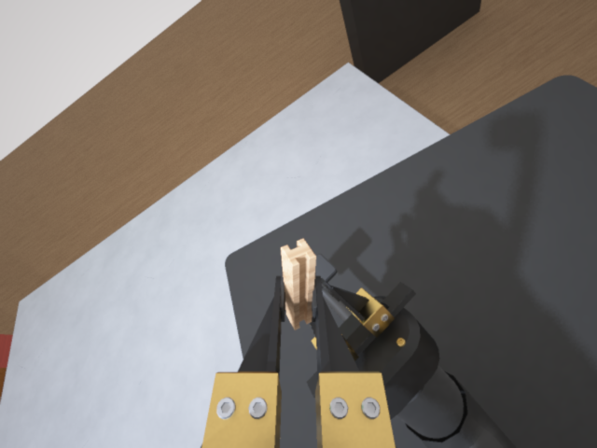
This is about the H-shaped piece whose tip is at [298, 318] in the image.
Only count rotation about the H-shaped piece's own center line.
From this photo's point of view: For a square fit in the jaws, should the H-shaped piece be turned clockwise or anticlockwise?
Clockwise
